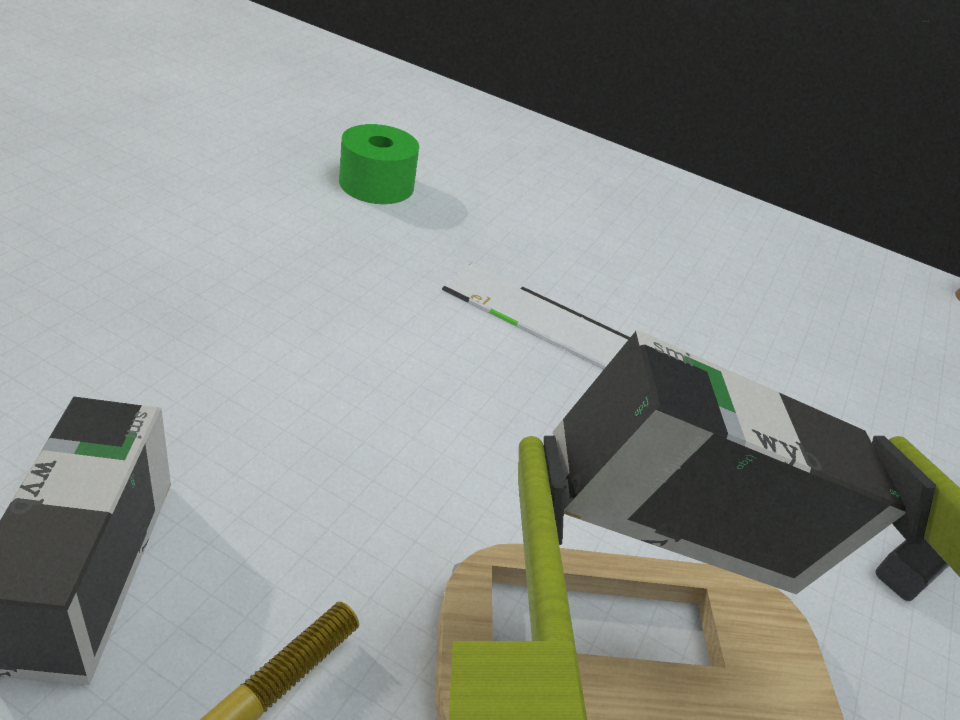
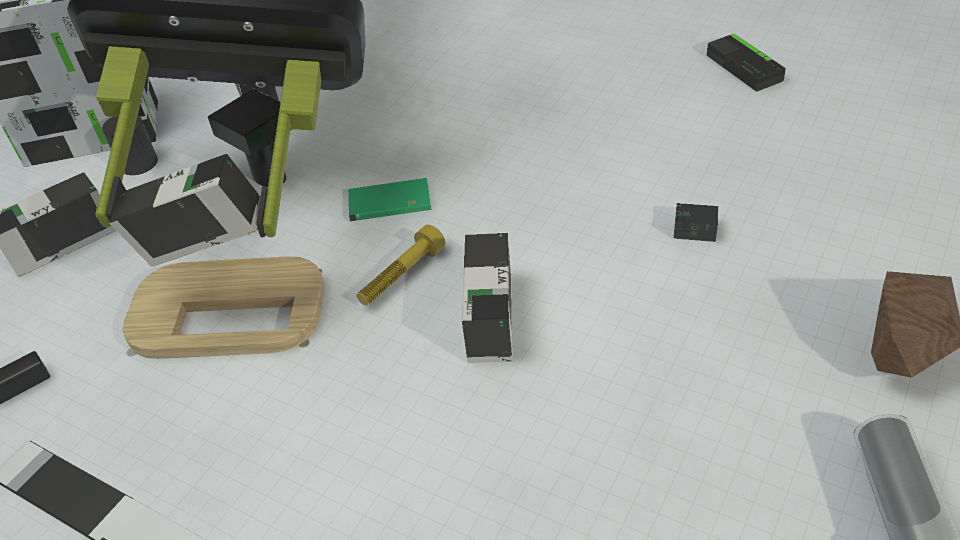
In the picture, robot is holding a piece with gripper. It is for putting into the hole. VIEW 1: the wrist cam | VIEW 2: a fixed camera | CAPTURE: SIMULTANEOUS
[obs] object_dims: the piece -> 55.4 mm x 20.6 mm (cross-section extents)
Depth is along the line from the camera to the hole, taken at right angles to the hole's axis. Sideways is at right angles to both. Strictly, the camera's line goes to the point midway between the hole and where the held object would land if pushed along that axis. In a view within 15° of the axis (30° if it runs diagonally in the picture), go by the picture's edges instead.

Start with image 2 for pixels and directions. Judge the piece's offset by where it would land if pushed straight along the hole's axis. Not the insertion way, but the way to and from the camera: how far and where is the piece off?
5.7 mm too far from the camera
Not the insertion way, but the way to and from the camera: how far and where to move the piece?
5.7 mm closer to the camera
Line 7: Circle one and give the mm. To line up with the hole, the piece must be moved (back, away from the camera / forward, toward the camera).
Forward, toward the camera, 5.7 mm
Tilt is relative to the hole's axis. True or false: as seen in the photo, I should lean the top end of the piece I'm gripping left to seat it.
False
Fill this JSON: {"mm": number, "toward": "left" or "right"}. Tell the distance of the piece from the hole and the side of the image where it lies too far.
{"mm": 2.7, "toward": "right"}
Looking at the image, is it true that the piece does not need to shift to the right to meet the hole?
Yes
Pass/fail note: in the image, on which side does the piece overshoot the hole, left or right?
Right
